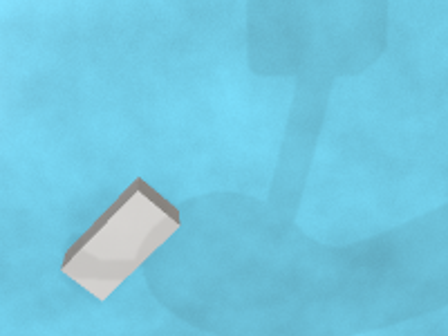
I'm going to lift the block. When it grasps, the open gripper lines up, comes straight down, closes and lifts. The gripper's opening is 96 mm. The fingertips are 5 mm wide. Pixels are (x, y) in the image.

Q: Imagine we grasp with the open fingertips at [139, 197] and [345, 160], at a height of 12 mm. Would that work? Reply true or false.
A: false
